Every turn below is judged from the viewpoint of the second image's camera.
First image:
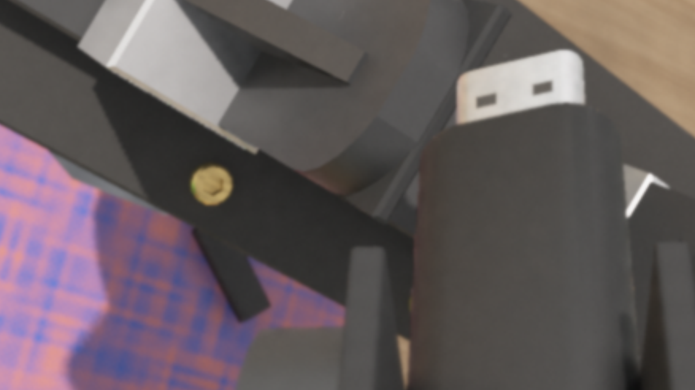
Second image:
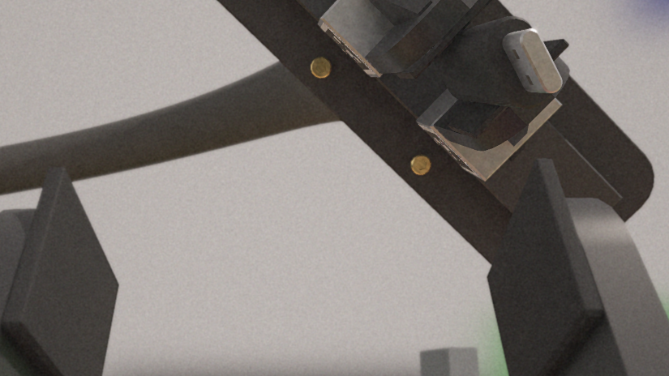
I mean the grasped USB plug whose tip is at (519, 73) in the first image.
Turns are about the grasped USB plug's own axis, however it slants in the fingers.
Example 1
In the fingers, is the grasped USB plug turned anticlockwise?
no
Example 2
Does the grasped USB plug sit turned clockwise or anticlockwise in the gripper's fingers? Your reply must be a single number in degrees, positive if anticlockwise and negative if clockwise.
-16
